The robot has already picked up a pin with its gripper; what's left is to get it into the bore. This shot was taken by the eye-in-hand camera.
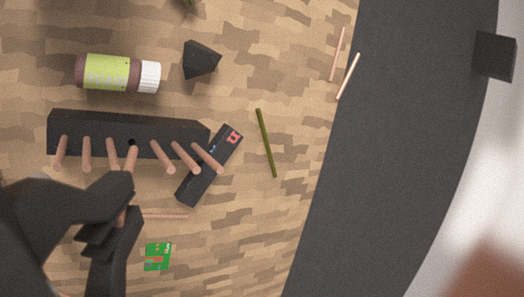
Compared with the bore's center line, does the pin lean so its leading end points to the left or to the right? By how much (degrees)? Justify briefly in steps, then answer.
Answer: Leading end at (133, 149)
50 mm back along its center line: (119, 208)
If it were straight, that would be at (156, 197)
The difference has a component of 37.8 px to the left
At about 2.74 px/mm, that's 37.8 / 2.74 = 13.8 mm
Its rear end leans asin(13.8 / 50) = 16° that way, so its leading end points to the right
=> 16 degrees right
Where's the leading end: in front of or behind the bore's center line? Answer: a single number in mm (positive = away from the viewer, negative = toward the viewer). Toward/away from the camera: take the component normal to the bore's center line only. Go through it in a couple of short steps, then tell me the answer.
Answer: Leading end at (133, 149), bore at (131, 142)
Gap along the axis ≈ 30.3 mm
Pushed straight in, it lands at (126, 132)
Its miss has a component of 11.1 px toward the viewer
Scale that way ≈ 1.55 px/mm
Offset = 11.1 / 1.55 = 7.2 mm
=> -7.2
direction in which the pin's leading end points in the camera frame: [-0.31, -0.41, 0.86]
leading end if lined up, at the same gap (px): (140, 161)
